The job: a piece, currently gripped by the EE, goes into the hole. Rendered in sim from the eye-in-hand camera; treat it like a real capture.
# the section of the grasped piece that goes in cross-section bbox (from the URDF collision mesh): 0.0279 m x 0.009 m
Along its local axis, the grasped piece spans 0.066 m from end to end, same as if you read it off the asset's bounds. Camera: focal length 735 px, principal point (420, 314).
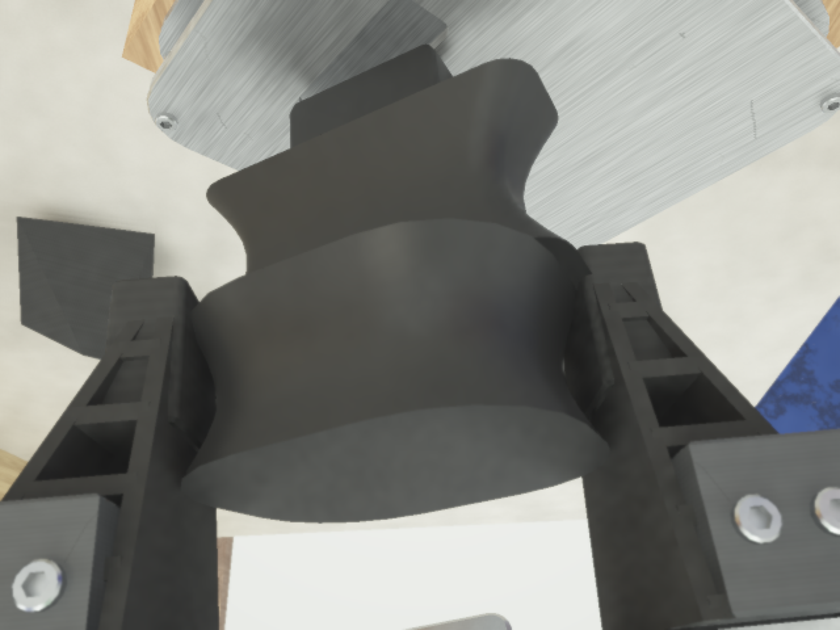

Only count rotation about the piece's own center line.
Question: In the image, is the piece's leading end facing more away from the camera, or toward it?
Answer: away
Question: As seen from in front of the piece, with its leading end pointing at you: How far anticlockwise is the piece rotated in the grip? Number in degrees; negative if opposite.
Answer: -27
